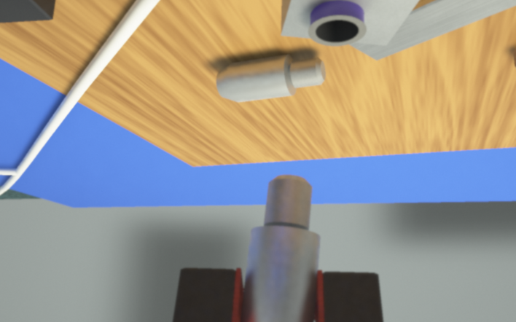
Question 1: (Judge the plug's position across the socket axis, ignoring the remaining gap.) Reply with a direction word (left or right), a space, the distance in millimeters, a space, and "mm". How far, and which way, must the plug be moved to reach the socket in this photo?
right 11.8 mm

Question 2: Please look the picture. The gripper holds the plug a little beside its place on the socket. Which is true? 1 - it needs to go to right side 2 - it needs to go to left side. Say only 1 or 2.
1

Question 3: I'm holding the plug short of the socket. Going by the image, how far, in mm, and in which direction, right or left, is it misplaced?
11.8 mm, left

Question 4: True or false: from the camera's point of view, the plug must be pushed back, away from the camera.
True

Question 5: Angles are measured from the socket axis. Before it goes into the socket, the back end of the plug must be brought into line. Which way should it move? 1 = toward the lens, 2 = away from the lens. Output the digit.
2

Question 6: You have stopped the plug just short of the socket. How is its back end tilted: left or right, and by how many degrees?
Left, 4°

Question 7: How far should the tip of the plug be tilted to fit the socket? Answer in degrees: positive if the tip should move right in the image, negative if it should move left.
-4°

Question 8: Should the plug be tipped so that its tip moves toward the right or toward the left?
Its tip should move toward the left.
